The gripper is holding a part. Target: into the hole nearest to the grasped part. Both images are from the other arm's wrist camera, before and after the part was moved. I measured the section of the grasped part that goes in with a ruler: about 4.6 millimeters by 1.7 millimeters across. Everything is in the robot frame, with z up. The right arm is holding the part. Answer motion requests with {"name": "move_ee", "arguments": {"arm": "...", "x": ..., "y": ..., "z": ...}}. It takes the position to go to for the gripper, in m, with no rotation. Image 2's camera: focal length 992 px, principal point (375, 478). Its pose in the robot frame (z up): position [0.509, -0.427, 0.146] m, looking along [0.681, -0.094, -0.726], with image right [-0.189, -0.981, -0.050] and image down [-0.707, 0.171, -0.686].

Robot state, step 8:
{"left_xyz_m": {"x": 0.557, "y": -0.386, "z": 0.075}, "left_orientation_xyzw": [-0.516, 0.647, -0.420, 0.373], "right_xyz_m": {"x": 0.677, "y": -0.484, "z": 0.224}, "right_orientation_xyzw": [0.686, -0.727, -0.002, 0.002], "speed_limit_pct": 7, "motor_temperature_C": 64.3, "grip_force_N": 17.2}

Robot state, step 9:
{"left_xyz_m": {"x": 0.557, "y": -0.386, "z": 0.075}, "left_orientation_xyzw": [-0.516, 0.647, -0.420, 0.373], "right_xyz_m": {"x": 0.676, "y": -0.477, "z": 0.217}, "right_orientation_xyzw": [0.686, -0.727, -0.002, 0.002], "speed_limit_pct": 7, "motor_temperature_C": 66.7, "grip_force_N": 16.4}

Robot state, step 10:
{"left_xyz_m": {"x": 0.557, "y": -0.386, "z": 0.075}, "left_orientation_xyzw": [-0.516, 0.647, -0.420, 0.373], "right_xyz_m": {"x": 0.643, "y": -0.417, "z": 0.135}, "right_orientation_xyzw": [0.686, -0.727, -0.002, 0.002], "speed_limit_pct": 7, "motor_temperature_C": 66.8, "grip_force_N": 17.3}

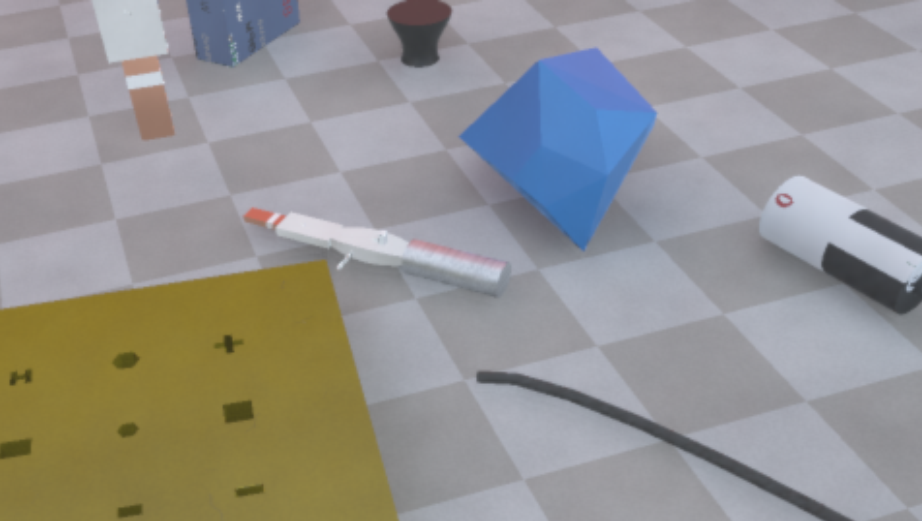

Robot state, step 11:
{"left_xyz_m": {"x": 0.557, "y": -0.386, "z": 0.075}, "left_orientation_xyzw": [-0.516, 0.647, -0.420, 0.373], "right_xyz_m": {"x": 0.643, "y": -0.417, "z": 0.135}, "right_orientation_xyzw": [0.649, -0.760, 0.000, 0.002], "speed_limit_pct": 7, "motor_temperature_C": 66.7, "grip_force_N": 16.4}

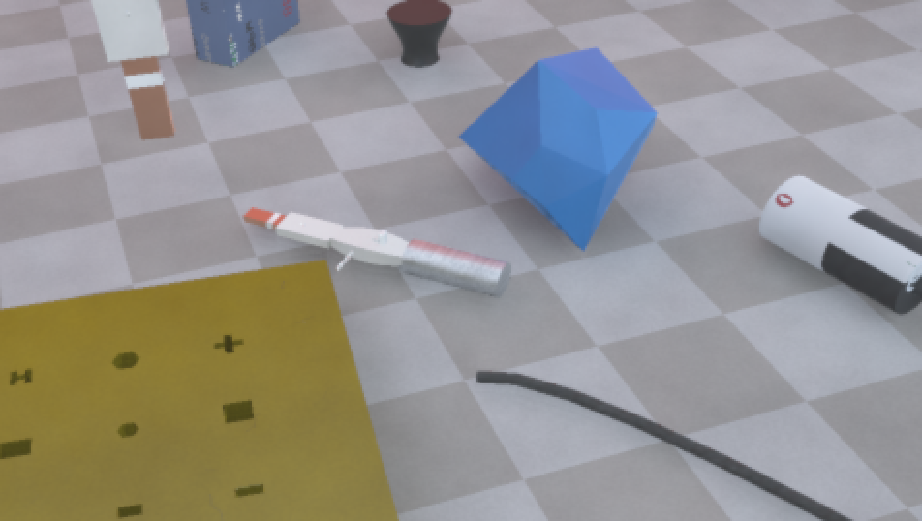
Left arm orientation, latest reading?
[-0.516, 0.647, -0.420, 0.373]
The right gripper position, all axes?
{"x": 0.643, "y": -0.417, "z": 0.135}
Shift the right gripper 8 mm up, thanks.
{"name": "move_ee", "arguments": {"arm": "right", "x": 0.643, "y": -0.417, "z": 0.143}}
